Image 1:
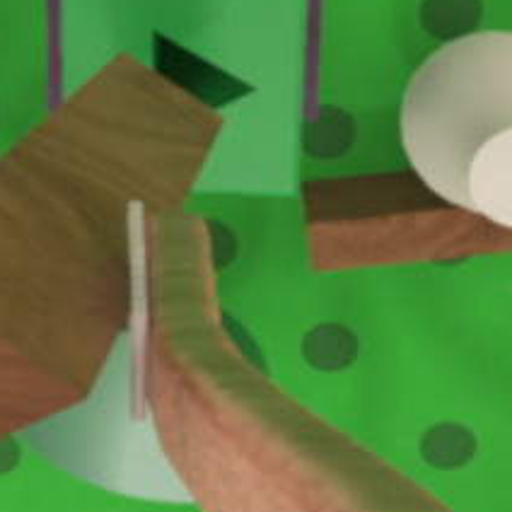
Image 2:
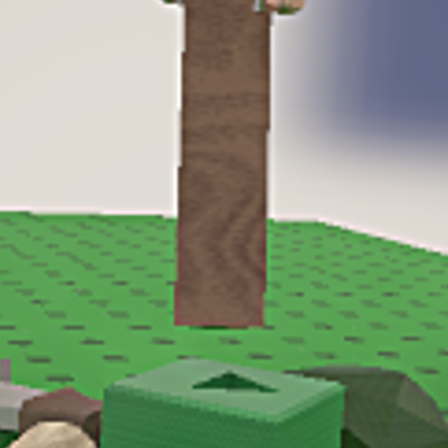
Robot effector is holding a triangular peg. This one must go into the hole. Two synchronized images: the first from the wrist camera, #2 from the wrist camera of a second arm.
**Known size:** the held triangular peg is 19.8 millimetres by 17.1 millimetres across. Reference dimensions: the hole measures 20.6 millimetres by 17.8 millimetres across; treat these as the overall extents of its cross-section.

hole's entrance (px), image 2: (233, 383)
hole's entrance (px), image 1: (187, 87)
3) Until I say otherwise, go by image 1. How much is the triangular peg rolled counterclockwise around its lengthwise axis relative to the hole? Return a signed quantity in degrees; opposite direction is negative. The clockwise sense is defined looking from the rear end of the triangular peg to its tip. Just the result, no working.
0.0
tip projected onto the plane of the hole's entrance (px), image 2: (213, 379)
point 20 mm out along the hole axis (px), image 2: (240, 294)
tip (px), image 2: (217, 327)
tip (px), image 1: (155, 113)
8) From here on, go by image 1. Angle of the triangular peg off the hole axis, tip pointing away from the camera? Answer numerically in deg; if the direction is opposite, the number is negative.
10.8
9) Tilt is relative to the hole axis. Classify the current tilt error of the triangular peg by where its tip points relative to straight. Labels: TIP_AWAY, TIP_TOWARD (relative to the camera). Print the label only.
TIP_AWAY
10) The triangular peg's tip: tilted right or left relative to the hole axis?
right
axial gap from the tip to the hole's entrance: 12 mm
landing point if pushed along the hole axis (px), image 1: (156, 85)
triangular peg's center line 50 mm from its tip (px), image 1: (88, 200)
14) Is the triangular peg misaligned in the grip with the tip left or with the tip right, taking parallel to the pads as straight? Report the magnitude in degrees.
right, 11.5°
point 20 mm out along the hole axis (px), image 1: (186, 137)
